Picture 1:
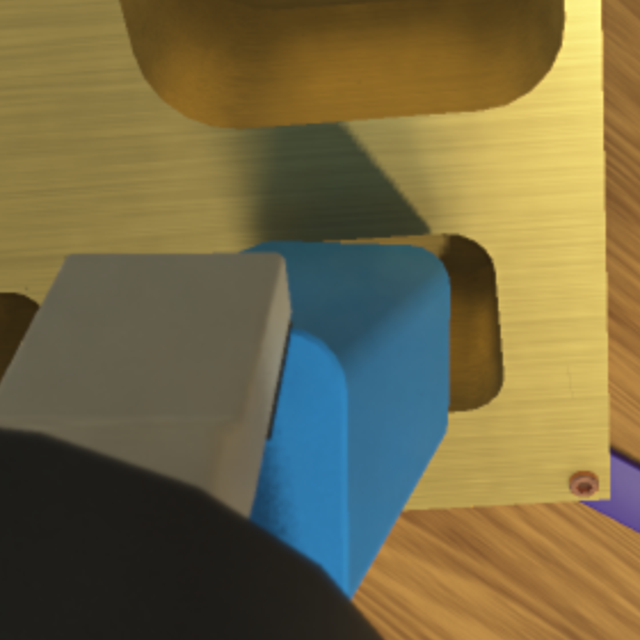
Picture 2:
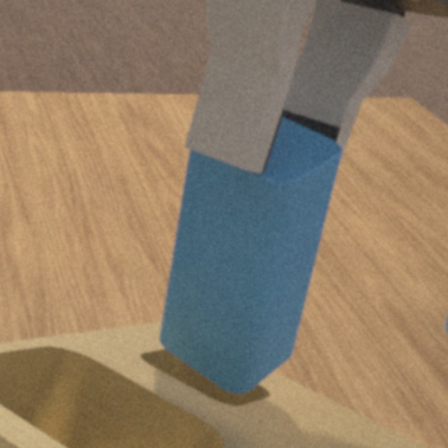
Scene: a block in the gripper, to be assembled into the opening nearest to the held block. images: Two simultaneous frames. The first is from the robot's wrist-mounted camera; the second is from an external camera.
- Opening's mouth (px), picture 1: [391, 331]
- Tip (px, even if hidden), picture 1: [343, 350]
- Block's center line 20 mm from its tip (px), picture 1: [317, 372]
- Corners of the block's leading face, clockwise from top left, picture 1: [240, 242], [447, 249], [445, 455], [245, 445]
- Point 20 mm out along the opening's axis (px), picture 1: [385, 397]
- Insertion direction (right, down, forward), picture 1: [0.01, -0.65, 0.76]
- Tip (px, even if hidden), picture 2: [225, 345]
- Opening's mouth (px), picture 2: [205, 374]
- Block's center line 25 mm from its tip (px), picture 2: [236, 290]
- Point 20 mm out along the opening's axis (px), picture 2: [222, 324]
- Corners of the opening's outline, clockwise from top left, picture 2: [131, 355], [183, 345], [277, 394], [231, 409]
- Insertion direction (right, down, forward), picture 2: [-0.30, 0.95, 0.06]
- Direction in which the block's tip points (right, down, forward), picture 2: [-0.06, 0.89, 0.45]
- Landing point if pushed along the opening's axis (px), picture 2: [212, 385]
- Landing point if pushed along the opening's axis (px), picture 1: [350, 300]

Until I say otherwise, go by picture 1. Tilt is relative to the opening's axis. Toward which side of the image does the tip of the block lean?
Right

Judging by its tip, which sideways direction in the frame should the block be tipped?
Left

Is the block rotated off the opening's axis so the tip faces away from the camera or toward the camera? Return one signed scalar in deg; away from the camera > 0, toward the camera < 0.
25

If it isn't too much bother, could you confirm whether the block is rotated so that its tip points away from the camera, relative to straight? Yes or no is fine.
Yes

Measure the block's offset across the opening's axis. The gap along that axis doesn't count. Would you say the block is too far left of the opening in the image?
Yes

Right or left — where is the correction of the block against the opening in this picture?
Right

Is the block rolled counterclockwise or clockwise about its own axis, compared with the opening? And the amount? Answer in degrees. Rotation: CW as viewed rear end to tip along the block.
4 degrees clockwise

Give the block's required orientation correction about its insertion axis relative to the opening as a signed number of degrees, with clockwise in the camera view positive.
-4°

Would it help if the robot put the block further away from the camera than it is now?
Yes

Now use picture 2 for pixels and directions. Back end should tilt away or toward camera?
away

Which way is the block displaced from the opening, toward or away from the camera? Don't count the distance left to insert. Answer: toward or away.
toward

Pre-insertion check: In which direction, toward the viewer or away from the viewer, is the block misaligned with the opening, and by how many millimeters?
Toward the viewer, 10 mm

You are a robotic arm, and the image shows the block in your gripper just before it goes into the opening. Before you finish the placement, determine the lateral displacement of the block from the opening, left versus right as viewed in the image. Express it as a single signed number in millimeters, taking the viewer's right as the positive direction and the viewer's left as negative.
+3 mm

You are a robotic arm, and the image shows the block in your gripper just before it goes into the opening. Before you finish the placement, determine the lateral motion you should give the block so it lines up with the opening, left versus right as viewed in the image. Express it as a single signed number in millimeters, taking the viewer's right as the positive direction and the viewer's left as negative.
-3 mm
